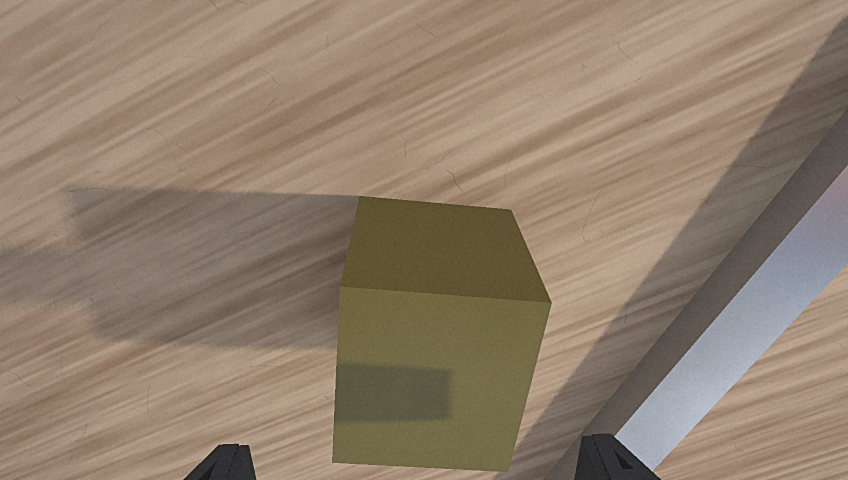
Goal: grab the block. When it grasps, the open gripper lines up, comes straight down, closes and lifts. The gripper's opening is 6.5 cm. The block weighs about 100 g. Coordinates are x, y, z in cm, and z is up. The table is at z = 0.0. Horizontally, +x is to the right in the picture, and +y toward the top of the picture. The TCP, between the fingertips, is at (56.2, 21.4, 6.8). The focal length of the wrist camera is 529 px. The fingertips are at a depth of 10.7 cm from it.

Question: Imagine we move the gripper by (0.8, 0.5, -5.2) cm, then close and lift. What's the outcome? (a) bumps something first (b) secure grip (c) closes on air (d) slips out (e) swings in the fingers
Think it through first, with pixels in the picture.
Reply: Open fingertips: (328, 304) and (555, 299)
Their height above the table: 1.6 cm
Way in: clear.
The fingers overlap it by 3.4 cm from their tips.
Width at the pads: 4.5 cm
Once gripped, the pads press on it about 5° from head-on.
Weight: about 100 g
Center of mass: (429, 325), 0.2 cm horizontally from the middle of where it's gripped
The pads can hold that.
Answer: b

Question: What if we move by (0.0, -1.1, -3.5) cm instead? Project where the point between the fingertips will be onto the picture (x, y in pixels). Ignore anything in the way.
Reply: (415, 388)

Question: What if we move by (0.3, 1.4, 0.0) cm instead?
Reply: (432, 413)

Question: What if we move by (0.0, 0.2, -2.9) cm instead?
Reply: (415, 362)

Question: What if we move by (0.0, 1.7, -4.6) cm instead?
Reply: (413, 276)

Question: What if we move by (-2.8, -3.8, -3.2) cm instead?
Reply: (320, 468)

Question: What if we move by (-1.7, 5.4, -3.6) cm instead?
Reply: (335, 152)

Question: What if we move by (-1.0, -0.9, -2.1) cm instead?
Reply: (373, 419)
